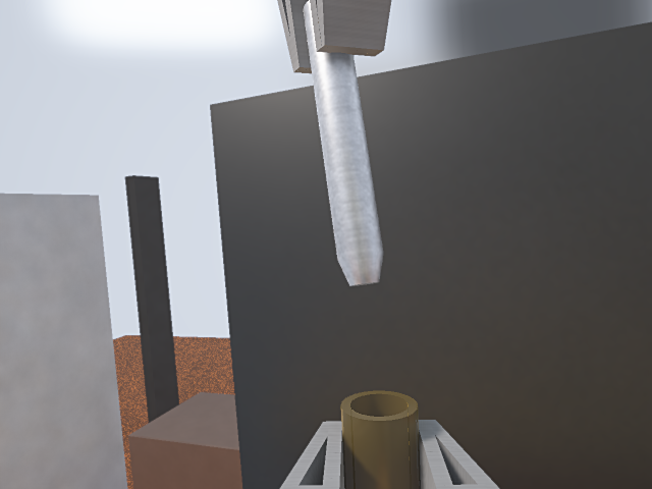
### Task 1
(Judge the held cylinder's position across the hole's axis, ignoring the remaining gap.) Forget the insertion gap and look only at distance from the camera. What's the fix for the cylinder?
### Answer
Move it away from the camera.

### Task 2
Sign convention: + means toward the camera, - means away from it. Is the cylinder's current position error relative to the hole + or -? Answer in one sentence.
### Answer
The error is +.

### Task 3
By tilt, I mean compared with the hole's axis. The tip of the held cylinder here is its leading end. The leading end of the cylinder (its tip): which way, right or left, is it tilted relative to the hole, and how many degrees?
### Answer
Right, 6°

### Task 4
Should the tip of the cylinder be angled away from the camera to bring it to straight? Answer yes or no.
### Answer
yes

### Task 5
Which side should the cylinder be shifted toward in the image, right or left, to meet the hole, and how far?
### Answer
Right, 2 mm

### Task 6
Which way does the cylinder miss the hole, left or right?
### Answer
left
